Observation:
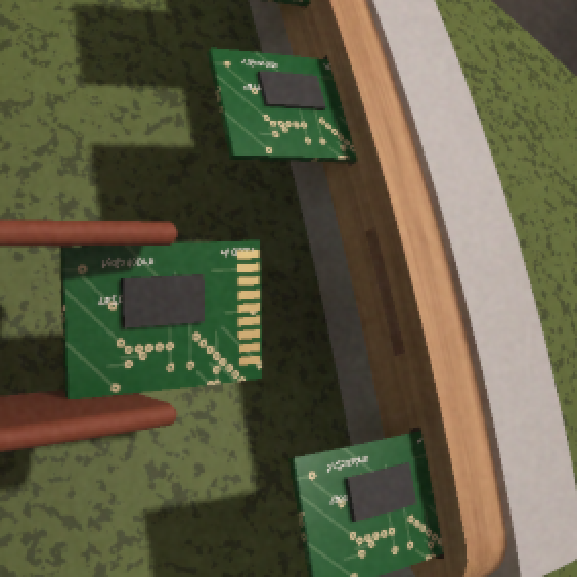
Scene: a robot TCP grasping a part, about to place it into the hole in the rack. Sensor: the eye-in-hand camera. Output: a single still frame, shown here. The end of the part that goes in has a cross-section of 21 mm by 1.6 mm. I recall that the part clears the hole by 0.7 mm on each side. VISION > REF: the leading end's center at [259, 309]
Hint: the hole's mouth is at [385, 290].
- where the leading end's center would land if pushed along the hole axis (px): [387, 298]

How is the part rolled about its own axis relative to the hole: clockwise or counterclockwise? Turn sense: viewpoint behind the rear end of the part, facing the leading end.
clockwise

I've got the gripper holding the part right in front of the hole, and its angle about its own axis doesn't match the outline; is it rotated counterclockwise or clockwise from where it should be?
It's rotated 21° clockwise from where it should be.
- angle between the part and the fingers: 13°

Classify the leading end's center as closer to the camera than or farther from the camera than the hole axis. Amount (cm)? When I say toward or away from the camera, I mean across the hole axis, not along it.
closer, 0.04 cm
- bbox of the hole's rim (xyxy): [365, 226, 405, 356]
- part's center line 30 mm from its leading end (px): [66, 323]
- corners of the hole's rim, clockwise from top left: [365, 232], [375, 226], [405, 352], [394, 356]
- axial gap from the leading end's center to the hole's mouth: 2.51 cm
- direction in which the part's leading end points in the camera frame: [0.93, -0.03, 0.37]
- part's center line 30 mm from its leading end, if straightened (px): [66, 323]

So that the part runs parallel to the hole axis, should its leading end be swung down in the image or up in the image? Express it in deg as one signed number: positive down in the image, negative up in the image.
0
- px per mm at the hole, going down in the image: 5.9
